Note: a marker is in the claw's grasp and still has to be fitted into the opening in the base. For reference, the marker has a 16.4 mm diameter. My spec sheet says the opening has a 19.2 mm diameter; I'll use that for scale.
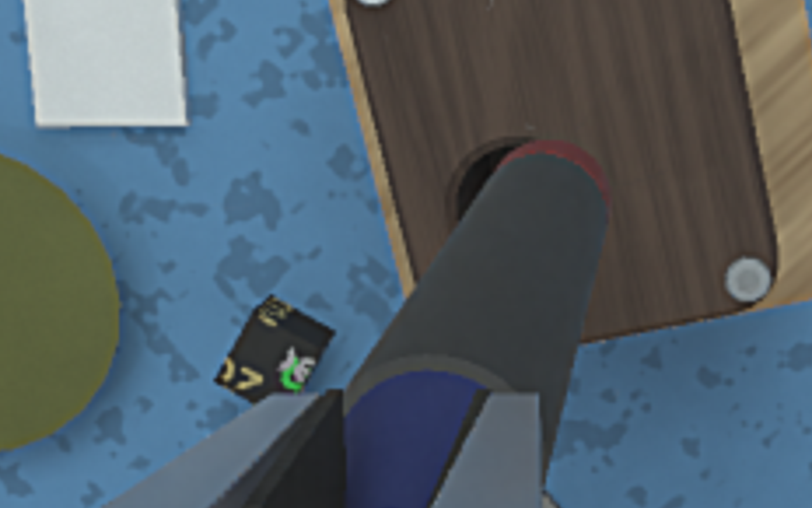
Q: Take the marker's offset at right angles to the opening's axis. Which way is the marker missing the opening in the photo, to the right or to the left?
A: It's missing it to the right.
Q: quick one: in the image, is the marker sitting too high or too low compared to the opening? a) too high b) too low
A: a
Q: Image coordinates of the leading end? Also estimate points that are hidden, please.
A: [550, 199]
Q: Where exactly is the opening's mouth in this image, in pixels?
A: [518, 209]
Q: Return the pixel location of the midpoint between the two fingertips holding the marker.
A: [414, 498]
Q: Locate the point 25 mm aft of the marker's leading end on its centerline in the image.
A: [533, 238]
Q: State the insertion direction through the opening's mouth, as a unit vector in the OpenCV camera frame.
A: [0.00, -0.24, 0.97]
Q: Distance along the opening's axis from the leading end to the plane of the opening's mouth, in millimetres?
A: Unclear when looking along the axis: roughly 13 to 38 mm. A look from the side would settle it.
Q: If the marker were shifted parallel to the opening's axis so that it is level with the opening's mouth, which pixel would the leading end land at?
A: [565, 166]
